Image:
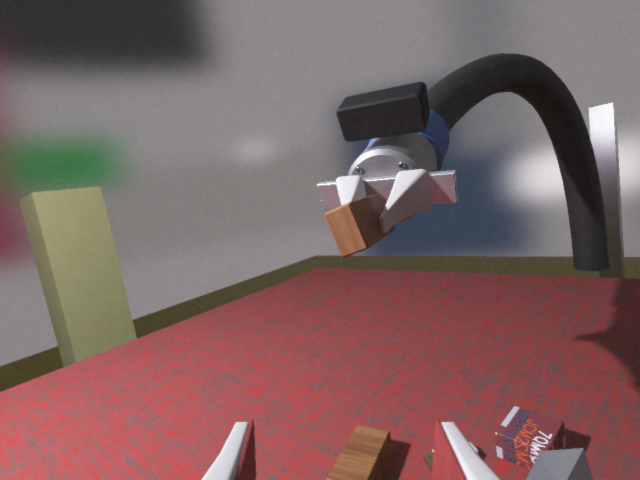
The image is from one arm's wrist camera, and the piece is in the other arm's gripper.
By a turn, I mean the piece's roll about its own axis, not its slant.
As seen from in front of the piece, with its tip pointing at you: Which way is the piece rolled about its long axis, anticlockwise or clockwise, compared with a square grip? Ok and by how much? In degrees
Anticlockwise, 19.5°
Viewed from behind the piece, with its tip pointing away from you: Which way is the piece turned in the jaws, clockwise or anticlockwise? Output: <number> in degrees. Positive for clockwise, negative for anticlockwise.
19.5
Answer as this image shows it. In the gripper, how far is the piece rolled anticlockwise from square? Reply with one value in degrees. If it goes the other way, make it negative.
19.5
